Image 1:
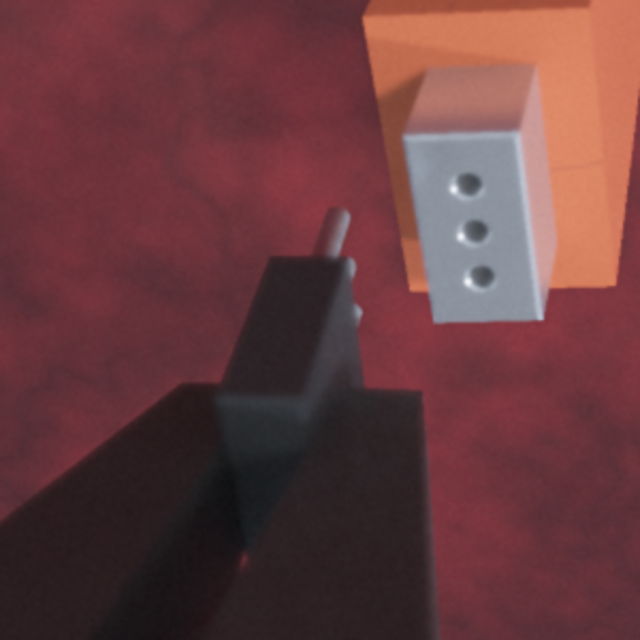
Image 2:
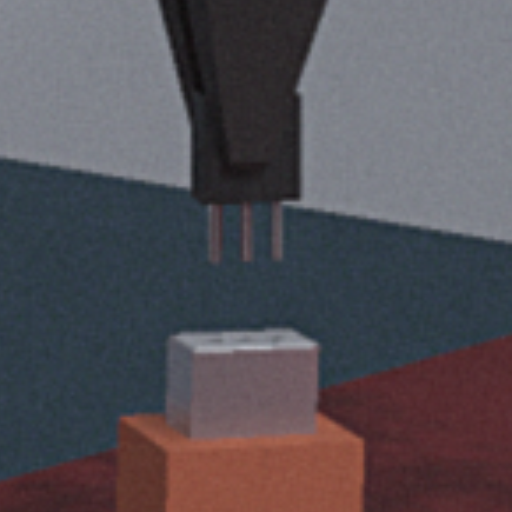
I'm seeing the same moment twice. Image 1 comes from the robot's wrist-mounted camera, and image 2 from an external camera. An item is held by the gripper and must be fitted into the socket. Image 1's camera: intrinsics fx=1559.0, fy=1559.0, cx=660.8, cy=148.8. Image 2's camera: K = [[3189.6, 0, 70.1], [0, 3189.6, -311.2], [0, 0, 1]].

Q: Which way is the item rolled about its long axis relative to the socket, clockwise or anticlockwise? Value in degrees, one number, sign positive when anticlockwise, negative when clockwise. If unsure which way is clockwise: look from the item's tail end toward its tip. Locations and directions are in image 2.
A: -4
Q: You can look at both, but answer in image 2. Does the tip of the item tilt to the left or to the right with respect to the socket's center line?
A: Right
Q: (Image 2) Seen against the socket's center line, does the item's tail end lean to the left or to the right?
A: Left
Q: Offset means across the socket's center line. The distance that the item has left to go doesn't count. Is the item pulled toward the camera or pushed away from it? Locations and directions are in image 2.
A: pushed
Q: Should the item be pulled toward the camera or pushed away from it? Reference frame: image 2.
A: pulled
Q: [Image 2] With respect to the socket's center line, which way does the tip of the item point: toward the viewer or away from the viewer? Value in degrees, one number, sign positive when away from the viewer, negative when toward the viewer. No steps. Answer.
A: 2
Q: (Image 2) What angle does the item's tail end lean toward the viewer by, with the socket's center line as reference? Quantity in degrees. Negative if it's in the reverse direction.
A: 2
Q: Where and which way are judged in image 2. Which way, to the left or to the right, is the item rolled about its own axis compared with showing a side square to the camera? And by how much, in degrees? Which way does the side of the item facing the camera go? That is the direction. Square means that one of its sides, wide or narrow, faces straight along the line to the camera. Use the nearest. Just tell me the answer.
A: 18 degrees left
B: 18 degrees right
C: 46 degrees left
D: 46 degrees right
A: B
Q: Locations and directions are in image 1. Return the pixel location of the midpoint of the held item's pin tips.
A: (344, 265)
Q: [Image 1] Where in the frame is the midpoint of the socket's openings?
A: (474, 233)
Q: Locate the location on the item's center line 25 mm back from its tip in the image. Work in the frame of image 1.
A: (278, 470)
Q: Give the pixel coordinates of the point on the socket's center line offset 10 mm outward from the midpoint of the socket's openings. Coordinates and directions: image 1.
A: (457, 295)
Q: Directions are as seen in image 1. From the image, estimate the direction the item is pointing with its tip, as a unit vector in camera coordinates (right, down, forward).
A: [0.02, -0.53, 0.85]
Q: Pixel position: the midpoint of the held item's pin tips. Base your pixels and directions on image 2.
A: (246, 259)
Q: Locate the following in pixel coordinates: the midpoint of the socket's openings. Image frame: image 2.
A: (243, 339)
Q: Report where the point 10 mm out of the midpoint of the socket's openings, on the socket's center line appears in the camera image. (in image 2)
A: (245, 274)
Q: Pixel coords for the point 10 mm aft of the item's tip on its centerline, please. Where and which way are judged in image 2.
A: (246, 196)
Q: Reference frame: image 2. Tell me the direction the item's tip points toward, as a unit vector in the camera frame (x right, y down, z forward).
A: [0.00, 1.00, 0.05]
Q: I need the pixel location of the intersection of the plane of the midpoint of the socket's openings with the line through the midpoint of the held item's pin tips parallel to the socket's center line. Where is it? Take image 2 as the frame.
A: (243, 325)
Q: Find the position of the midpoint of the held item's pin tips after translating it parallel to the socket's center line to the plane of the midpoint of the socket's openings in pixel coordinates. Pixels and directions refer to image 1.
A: (368, 201)
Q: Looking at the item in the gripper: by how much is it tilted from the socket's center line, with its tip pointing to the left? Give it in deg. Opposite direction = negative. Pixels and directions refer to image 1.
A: 2
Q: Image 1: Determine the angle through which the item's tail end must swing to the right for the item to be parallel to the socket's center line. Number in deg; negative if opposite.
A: -2
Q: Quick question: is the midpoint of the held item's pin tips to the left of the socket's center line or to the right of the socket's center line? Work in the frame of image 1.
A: Left
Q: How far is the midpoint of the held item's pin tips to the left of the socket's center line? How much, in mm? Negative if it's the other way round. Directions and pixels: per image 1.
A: 10.0
